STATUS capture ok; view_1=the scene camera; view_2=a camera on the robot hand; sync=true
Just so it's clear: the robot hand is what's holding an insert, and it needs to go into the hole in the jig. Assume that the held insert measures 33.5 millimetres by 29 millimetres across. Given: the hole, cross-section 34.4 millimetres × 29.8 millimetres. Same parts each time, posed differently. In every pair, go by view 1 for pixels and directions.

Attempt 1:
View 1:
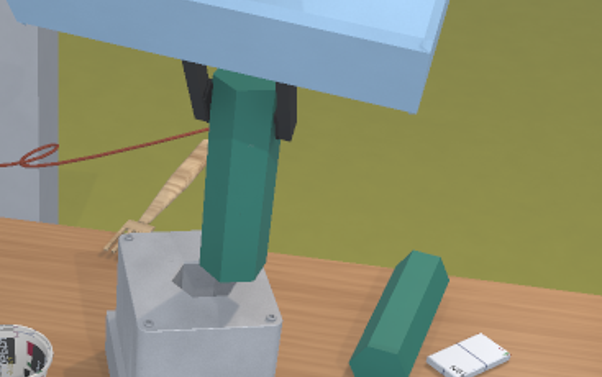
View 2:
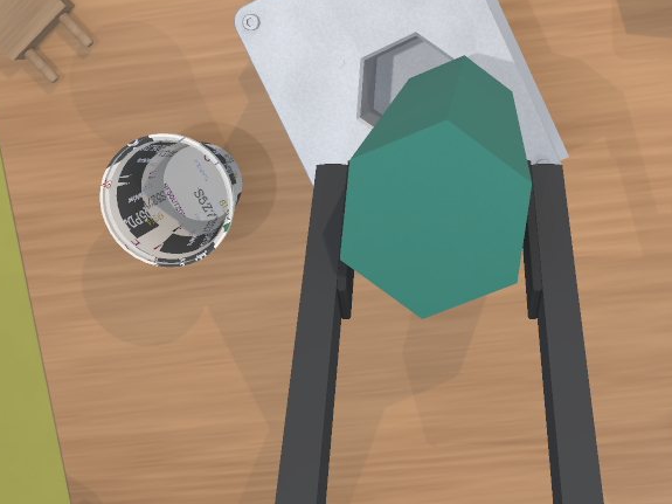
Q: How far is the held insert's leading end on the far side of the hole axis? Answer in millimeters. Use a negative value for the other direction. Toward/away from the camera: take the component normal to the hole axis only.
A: -7.5

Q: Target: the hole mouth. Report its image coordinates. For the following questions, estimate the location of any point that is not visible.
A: (205,278)

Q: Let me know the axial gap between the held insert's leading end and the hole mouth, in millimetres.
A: 15.4 mm

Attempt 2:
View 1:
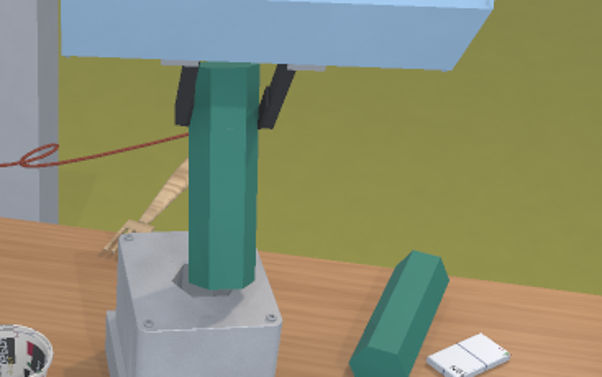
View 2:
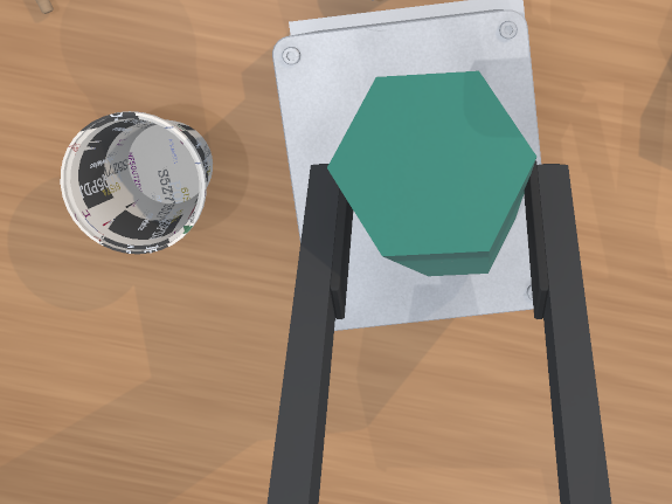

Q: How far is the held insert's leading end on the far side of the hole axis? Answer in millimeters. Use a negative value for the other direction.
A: -10.3

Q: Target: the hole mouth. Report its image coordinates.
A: (205,278)

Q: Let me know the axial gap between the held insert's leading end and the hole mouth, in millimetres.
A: 6.0 mm

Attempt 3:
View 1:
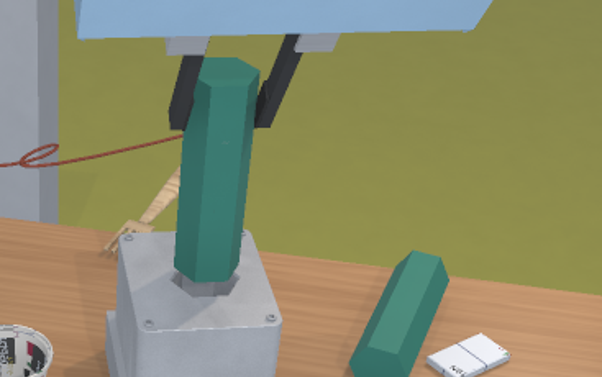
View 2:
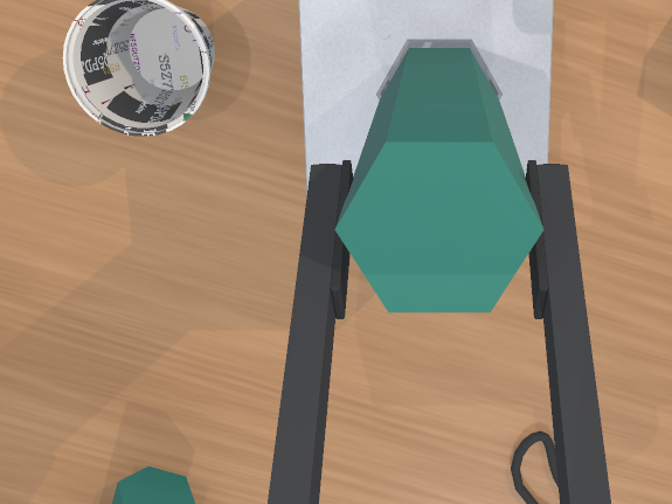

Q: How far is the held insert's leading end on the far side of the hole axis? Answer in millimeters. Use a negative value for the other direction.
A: 0.0

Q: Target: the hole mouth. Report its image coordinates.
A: (205,278)

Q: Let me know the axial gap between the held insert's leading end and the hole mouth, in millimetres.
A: 7.8 mm

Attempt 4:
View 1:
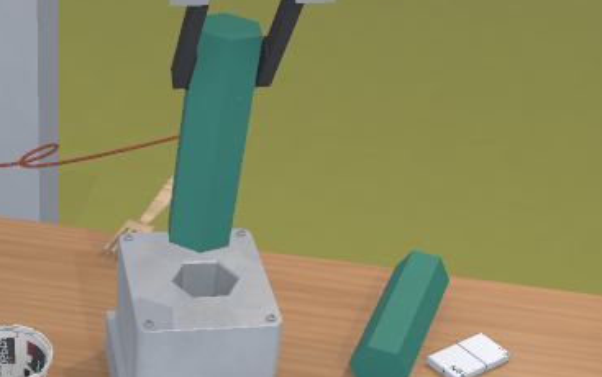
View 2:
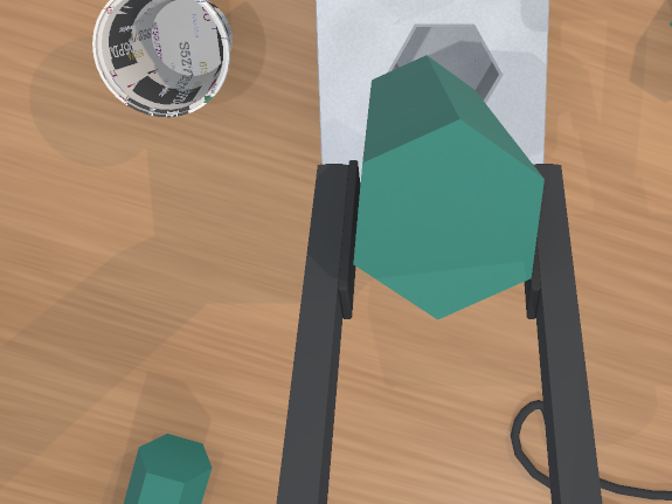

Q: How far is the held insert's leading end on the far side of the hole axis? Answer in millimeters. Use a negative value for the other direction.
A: -7.4

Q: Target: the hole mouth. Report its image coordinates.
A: (205,278)

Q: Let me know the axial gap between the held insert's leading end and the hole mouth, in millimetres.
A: 29.8 mm

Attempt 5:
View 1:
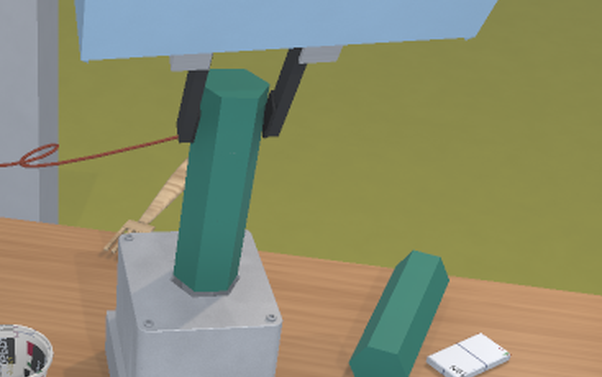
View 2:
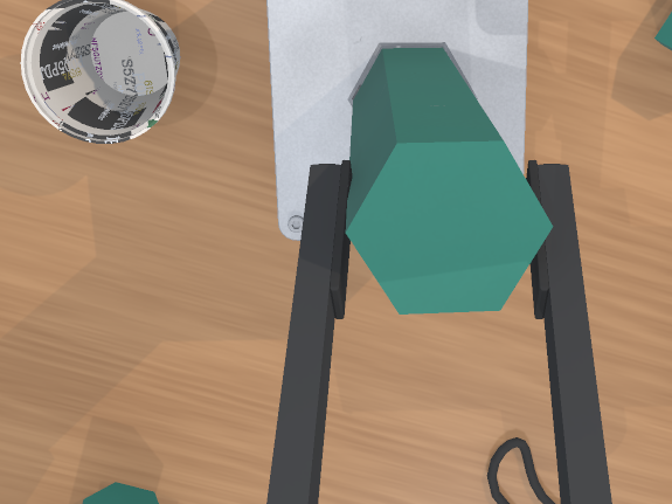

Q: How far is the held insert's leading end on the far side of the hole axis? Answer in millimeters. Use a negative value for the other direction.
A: 0.2

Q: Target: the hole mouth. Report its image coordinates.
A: (205,278)

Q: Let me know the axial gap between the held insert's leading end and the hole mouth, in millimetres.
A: 2.0 mm
